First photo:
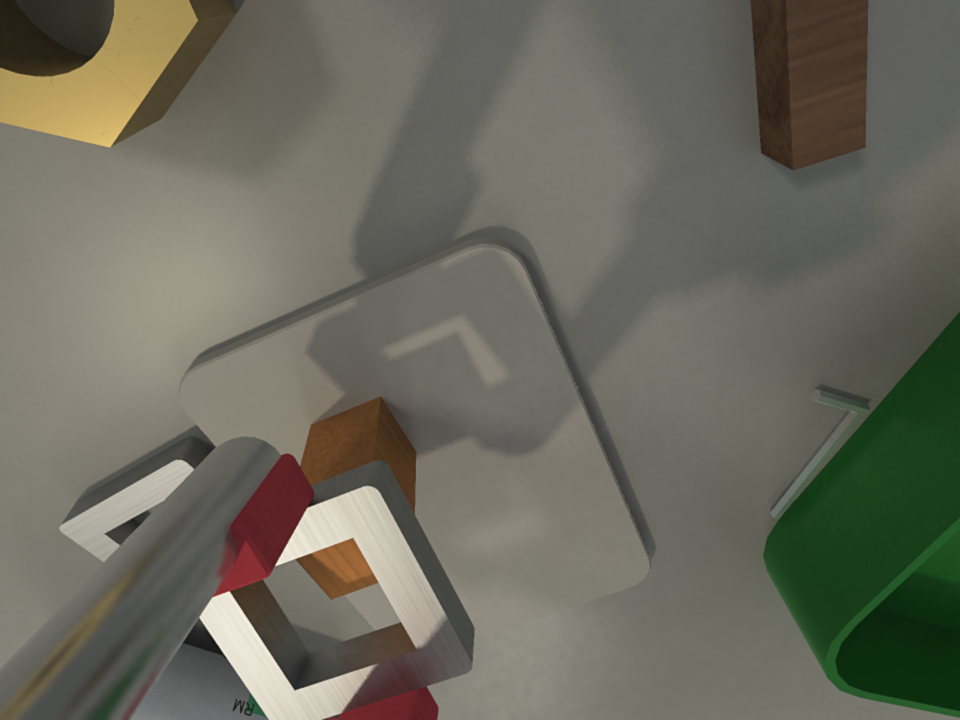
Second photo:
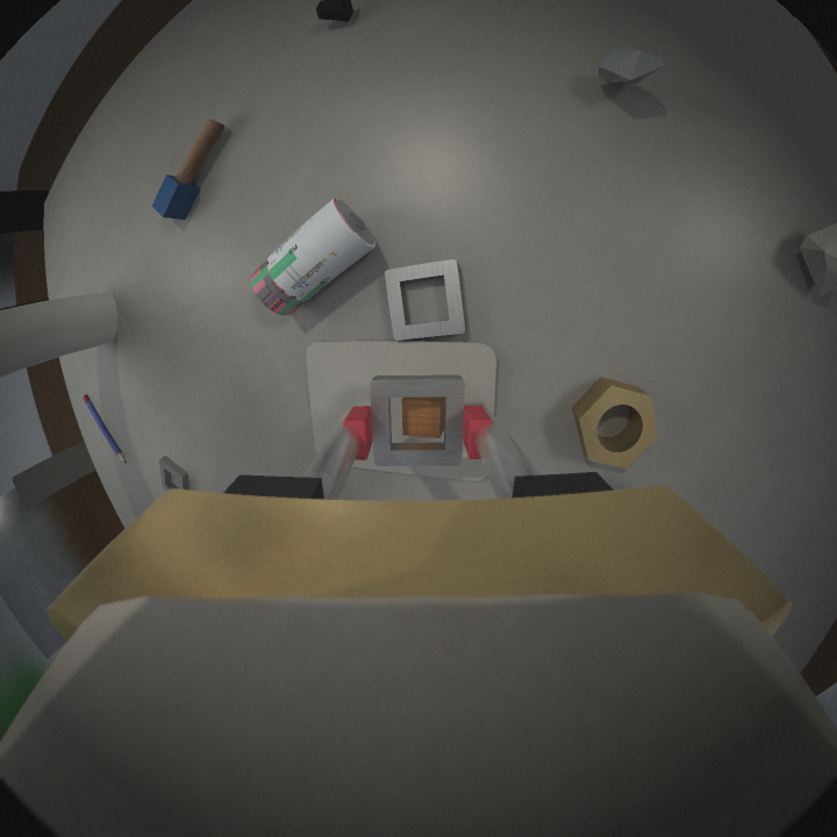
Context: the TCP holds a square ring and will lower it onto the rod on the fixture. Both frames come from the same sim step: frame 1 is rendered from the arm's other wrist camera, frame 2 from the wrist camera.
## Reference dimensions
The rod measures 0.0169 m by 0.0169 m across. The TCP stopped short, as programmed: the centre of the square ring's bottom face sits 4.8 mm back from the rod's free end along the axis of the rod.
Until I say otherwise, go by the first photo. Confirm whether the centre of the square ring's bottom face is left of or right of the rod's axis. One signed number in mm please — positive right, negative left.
-2
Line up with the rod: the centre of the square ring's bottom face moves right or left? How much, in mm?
Right, 2 mm
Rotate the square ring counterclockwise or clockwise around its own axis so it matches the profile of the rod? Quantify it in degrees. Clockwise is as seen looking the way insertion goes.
0°
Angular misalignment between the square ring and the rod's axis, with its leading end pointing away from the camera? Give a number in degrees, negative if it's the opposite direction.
12
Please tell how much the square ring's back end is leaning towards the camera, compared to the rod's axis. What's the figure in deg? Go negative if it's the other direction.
12
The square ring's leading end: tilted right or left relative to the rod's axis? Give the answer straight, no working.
Right
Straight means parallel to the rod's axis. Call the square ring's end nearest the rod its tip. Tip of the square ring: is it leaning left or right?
Right.
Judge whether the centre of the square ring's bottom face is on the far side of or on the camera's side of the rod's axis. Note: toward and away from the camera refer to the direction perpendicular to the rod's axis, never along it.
Far side
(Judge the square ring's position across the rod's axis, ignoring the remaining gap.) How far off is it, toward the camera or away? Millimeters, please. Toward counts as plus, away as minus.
-1 mm
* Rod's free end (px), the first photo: (348, 556)
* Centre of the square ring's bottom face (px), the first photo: (335, 583)
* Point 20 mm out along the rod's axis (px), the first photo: (334, 662)
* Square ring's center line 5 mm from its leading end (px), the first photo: (328, 603)
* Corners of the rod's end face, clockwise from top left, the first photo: (280, 542), (368, 509), (413, 570), (331, 599)
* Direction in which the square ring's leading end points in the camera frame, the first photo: [0.04, -0.32, 0.95]
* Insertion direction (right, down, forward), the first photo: [-0.07, -0.52, 0.85]
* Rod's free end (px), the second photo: (420, 418)
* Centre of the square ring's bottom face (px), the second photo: (417, 417)
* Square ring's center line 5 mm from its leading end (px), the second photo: (417, 421)
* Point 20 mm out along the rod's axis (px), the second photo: (408, 435)
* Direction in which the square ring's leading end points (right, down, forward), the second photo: [0.00, -0.32, 0.95]
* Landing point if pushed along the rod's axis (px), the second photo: (420, 414)
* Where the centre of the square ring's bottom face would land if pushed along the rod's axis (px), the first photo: (339, 561)
